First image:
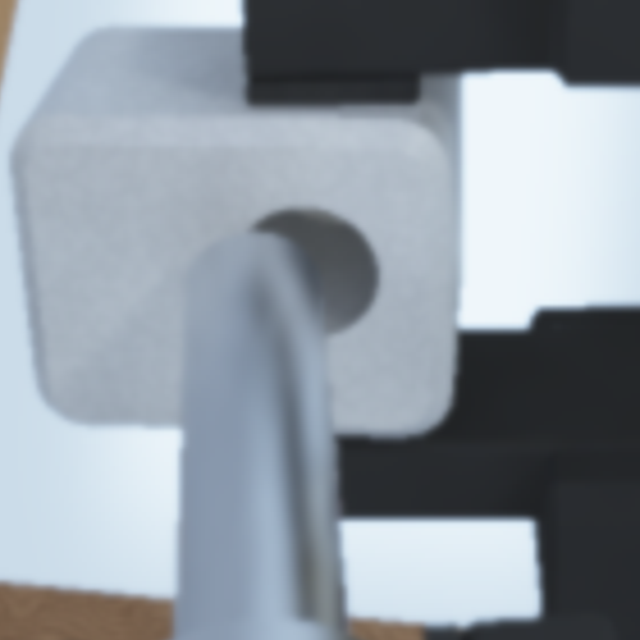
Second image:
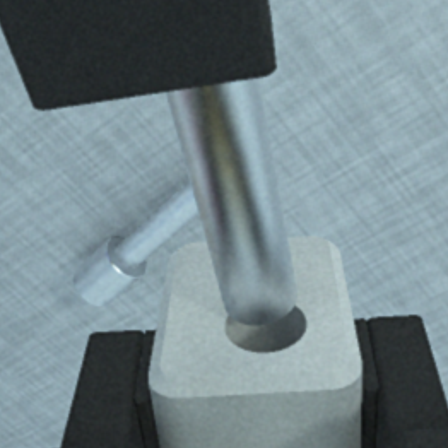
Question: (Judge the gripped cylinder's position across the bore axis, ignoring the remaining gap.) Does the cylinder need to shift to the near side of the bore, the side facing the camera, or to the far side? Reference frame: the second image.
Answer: near

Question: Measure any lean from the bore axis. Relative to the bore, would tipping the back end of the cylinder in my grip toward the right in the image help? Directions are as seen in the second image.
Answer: Yes

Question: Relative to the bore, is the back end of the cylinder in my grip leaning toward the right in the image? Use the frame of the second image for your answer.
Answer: No

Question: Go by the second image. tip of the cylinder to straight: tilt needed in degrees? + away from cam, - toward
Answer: -9°

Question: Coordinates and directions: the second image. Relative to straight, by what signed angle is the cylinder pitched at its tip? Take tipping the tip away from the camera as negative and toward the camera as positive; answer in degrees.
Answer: -9°
